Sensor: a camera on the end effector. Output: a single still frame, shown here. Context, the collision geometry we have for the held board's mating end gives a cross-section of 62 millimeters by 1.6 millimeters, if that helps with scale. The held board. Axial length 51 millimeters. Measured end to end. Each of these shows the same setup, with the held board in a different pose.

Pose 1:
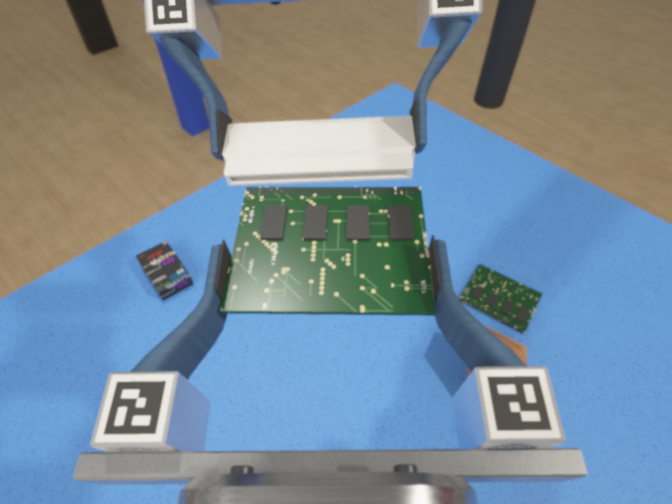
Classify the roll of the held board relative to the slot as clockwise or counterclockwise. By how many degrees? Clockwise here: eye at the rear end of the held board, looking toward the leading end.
clockwise, 2 deg
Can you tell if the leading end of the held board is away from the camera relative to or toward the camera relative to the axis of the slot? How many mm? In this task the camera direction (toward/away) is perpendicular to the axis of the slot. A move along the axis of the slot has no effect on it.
away, 2.0 mm
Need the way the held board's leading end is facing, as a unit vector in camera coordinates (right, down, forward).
[0.03, -0.80, 0.60]

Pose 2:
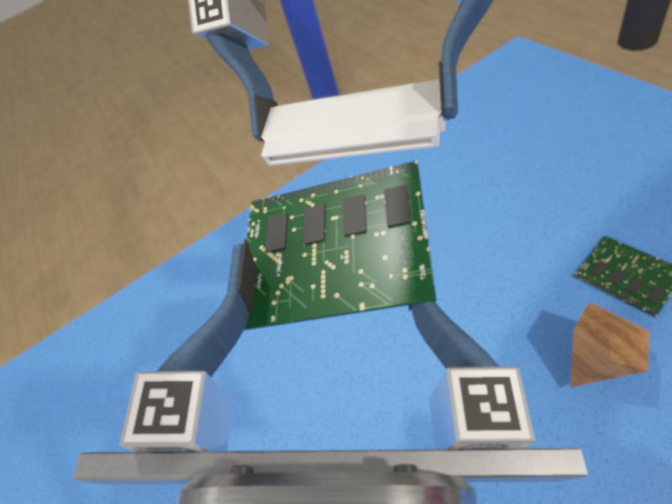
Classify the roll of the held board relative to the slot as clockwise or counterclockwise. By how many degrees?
counterclockwise, 1 deg
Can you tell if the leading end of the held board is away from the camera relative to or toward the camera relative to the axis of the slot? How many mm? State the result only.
away, 1.3 mm
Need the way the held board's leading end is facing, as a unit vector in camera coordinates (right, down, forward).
[0.00, -0.85, 0.53]

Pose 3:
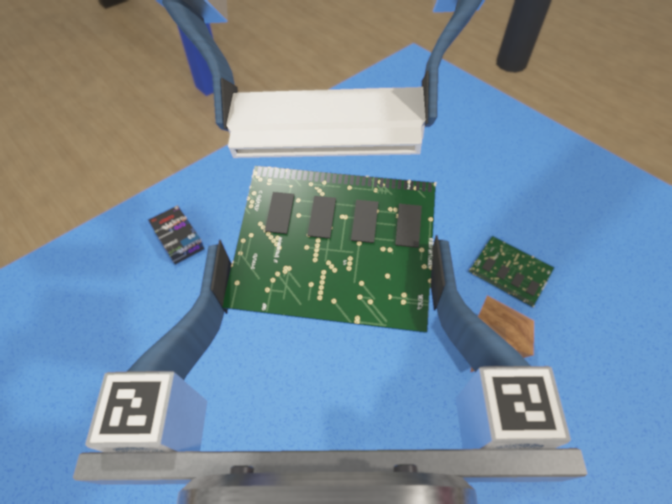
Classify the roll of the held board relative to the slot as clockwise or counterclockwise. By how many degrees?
clockwise, 2 deg
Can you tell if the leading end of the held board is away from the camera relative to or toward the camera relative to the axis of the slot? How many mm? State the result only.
away, 1.2 mm
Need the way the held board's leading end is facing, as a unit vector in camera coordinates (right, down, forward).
[0.13, -0.92, 0.36]
